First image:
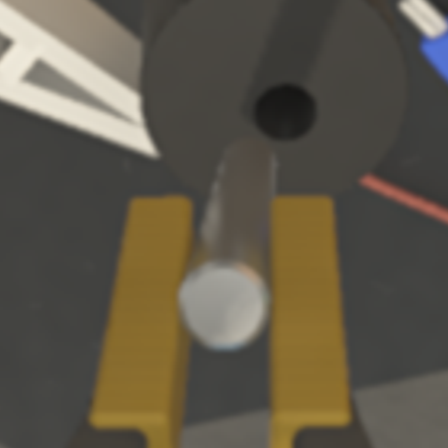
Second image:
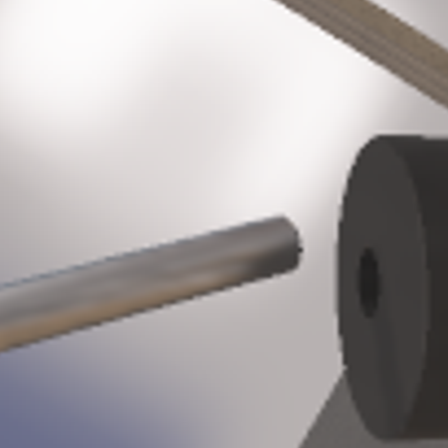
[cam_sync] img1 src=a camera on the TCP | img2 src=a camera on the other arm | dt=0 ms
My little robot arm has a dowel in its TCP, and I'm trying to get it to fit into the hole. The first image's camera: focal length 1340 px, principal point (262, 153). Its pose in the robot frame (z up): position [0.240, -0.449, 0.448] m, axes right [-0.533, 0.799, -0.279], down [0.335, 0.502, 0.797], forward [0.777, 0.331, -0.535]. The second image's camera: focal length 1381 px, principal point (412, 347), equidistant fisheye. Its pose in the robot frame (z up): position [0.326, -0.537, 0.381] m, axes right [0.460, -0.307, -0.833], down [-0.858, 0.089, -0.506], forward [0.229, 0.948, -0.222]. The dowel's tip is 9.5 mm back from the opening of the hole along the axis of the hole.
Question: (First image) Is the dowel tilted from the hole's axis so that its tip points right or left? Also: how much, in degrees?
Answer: Right, 2 degrees
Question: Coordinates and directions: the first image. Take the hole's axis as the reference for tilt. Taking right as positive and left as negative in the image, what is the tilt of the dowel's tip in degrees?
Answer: 2°
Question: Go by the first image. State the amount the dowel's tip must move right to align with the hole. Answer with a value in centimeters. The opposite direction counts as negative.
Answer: 0.5
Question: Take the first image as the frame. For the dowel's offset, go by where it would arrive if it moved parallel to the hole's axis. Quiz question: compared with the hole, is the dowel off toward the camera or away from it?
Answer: Away from it
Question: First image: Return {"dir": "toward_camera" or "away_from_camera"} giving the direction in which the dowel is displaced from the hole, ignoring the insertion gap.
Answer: {"dir": "away_from_camera"}
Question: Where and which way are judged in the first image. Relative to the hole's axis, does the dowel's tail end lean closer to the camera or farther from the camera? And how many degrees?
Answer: Closer, 22 degrees
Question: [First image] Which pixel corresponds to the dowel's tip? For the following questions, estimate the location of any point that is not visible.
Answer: (249, 163)
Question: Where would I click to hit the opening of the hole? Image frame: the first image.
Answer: (285, 112)
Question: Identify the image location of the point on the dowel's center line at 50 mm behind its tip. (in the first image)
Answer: (232, 257)
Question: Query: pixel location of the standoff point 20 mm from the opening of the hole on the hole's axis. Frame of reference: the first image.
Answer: (297, 197)
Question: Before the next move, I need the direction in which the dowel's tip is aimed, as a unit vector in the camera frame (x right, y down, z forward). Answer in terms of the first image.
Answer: [0.02, -0.14, 0.99]
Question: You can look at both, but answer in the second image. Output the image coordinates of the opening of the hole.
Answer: (368, 282)
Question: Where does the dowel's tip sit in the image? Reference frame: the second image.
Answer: (287, 242)
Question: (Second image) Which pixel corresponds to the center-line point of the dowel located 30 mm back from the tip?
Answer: (26, 312)
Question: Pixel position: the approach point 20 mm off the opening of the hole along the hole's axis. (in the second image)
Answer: (186, 287)
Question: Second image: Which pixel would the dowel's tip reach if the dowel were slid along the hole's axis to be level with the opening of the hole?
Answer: (374, 241)
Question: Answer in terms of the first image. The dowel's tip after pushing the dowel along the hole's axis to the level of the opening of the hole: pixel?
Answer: (245, 125)
